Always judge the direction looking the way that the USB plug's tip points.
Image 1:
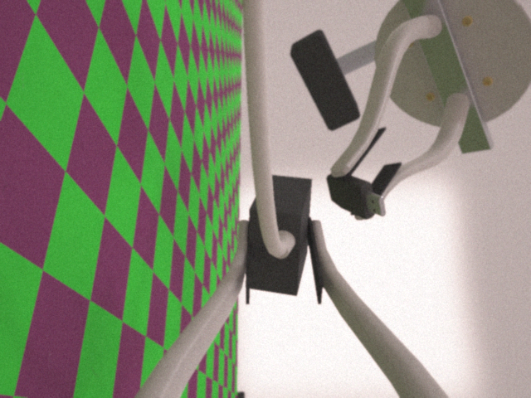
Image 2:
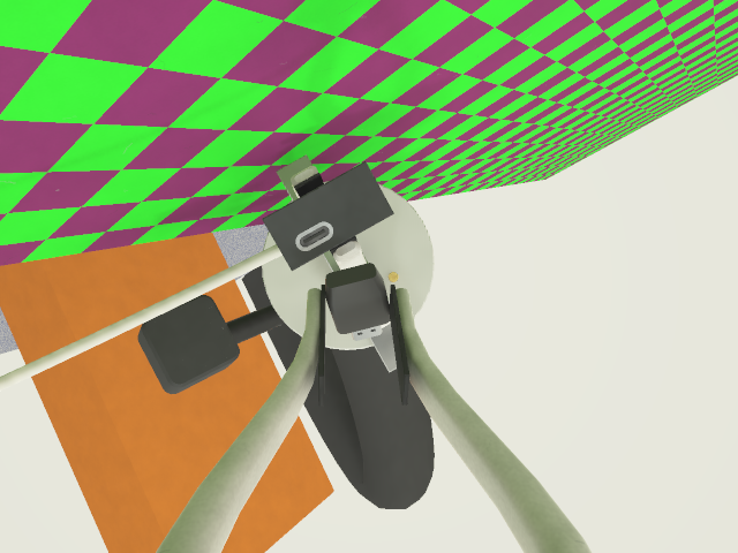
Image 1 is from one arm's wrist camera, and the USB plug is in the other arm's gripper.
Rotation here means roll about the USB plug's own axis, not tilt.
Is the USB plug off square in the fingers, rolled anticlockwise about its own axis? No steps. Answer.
yes
